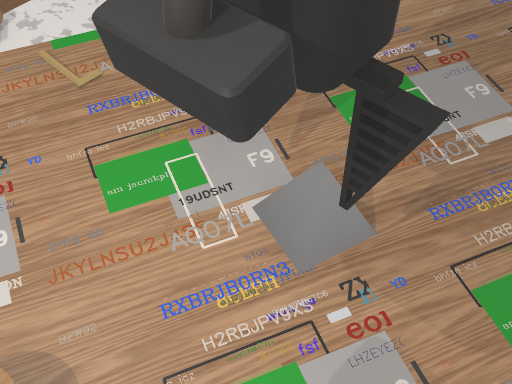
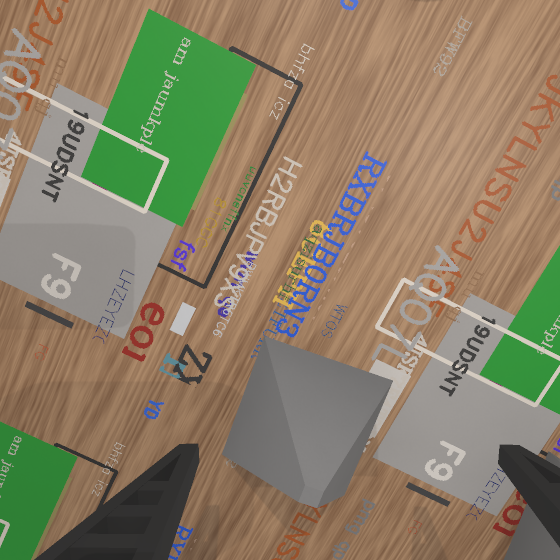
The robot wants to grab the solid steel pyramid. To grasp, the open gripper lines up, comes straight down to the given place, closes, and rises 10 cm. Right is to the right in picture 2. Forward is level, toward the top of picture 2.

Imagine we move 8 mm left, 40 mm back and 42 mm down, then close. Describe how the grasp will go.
It slips out of the fingers as they lift.
